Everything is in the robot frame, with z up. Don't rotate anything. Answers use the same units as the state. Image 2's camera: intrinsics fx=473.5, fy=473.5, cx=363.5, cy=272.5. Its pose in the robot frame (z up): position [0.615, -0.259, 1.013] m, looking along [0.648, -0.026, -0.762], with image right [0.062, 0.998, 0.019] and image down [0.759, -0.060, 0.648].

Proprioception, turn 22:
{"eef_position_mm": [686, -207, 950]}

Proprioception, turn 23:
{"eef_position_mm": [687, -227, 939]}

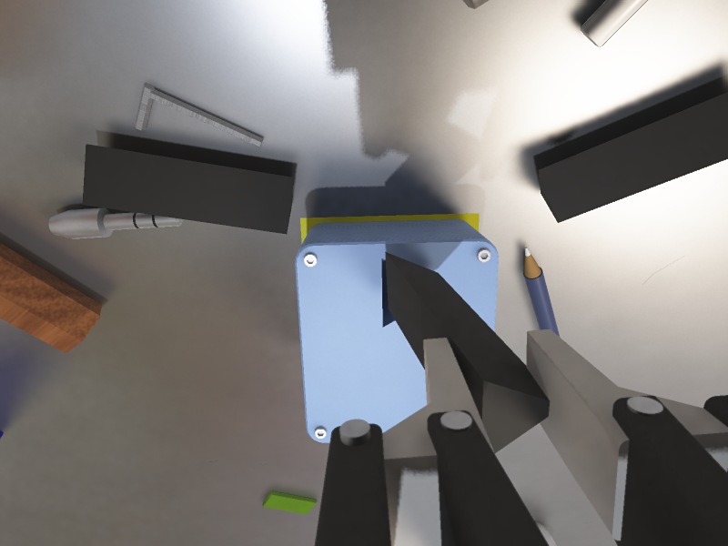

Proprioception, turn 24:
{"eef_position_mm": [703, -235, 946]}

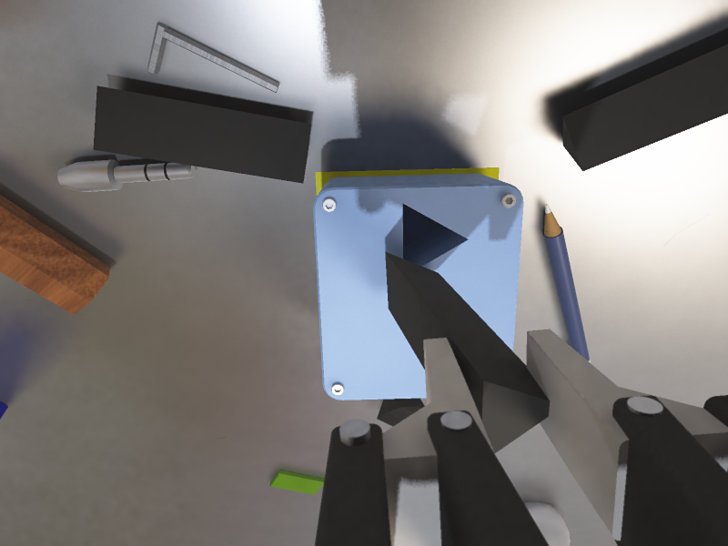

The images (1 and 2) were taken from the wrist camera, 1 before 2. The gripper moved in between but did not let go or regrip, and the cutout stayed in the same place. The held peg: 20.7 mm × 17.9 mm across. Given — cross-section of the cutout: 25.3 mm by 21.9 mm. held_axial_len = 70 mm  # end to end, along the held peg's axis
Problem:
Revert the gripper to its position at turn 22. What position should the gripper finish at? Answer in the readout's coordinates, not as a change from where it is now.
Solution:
[686, -207, 950]
